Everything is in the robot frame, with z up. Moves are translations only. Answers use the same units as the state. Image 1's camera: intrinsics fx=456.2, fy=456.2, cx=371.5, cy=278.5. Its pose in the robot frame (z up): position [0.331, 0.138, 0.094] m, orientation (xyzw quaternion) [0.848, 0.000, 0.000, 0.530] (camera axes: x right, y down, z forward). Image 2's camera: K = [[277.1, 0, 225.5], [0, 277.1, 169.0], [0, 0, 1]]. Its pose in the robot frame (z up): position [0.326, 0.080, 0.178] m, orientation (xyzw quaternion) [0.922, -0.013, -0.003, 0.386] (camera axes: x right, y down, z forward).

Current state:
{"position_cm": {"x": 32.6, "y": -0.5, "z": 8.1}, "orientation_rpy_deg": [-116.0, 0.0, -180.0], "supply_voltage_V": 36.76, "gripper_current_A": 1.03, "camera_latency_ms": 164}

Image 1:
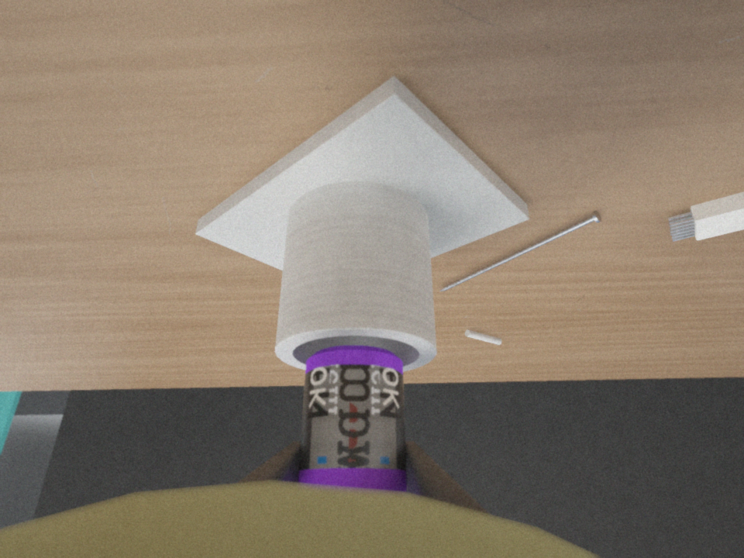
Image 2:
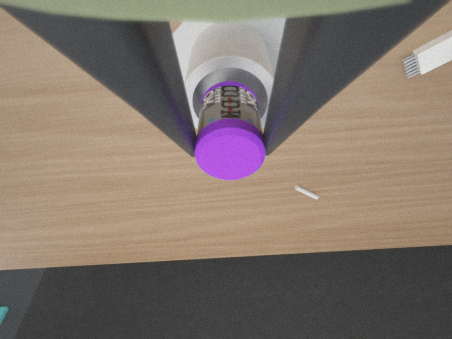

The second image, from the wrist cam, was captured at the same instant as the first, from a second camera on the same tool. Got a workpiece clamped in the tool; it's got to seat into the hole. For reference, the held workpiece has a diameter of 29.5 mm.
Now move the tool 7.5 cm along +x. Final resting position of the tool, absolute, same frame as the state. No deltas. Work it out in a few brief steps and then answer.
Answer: Now at {"x": 32.6, "y": -0.5, "z": 8.1}
Move by {"x": 7.5, "y": 0.0, "z": 0.0}
x: 32.6 + 7.5 = 40.1
y: -0.5 + 0.0 = -0.5
z: 8.1 + 0.0 = 8.1
Answer: {"x": 40.1, "y": -0.5, "z": 8.1}
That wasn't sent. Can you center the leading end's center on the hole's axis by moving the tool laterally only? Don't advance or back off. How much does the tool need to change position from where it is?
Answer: {"x": 0.0, "y": 0.1, "z": 0.0}
